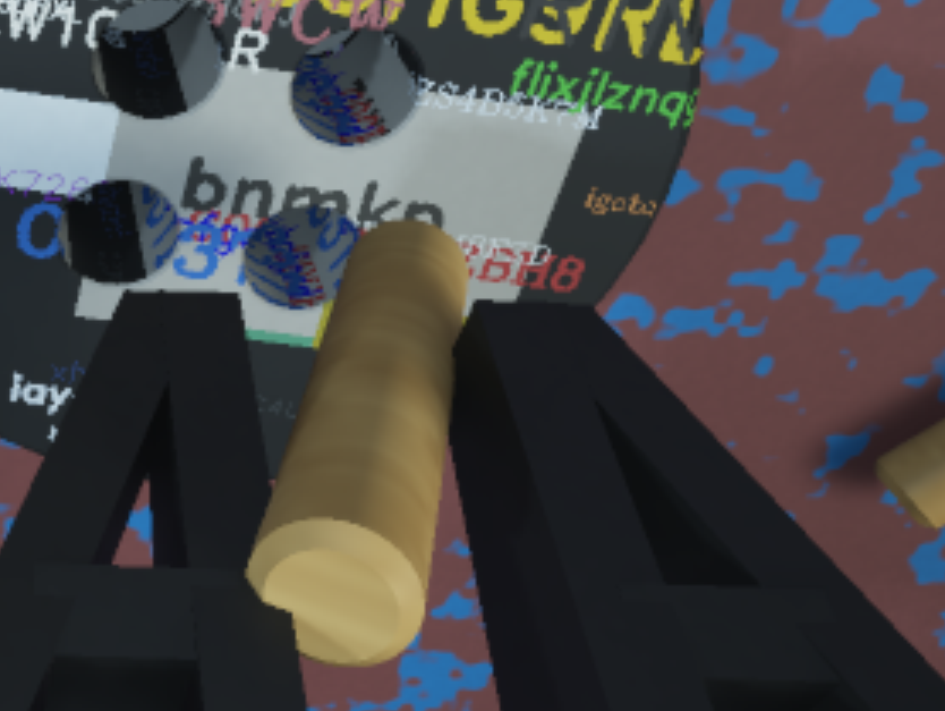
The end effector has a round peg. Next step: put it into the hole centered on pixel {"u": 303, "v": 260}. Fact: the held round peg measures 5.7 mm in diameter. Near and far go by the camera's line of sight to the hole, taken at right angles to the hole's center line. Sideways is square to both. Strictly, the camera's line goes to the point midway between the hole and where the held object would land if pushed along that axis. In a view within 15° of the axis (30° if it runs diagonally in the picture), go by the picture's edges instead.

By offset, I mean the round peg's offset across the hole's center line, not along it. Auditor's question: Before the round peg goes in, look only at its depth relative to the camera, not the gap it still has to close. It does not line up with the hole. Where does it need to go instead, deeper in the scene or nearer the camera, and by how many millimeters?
Deeper in the scene, 2.5 mm
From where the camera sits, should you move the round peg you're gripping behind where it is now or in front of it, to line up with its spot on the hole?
Behind
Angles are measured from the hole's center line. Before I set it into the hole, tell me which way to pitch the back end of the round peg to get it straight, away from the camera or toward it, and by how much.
Away from the camera by 15°
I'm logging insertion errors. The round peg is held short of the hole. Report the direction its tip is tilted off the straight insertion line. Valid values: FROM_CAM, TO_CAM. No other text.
FROM_CAM
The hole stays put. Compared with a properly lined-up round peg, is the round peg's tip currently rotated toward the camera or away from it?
The tip is rotated 15° away from the camera.
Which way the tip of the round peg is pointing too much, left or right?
It points too much to the right.
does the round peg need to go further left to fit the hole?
yes
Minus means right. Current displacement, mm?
-4.7 mm
